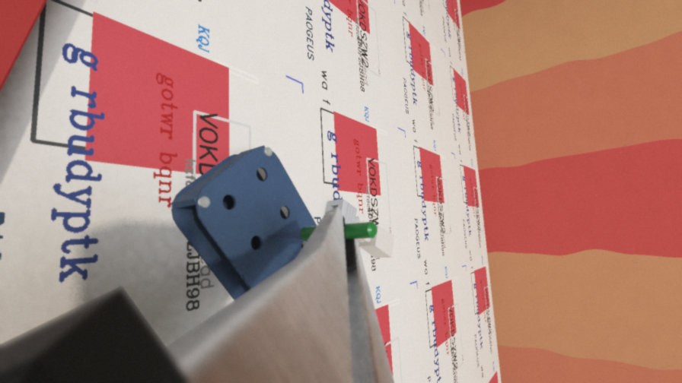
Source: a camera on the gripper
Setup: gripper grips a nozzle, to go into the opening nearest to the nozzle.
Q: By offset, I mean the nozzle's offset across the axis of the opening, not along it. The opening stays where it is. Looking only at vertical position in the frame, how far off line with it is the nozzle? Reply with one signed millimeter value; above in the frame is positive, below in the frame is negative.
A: +3 mm
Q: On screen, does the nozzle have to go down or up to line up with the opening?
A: Down
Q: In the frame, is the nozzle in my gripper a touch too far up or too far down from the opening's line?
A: up
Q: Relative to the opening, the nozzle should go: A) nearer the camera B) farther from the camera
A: A
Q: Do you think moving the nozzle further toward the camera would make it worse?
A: No
